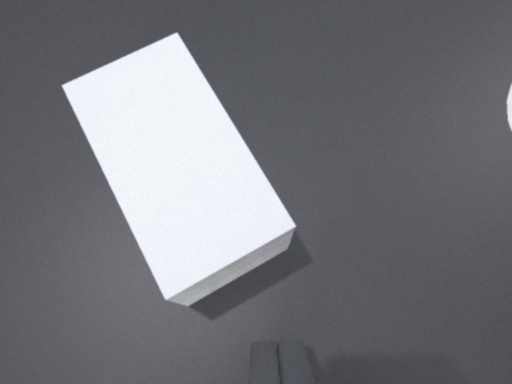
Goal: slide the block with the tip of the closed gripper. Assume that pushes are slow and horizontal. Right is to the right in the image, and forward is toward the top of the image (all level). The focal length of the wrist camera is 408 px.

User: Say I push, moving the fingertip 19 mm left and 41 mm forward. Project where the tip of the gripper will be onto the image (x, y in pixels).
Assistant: [220, 240]

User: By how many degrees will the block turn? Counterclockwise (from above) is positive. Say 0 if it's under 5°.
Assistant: 0
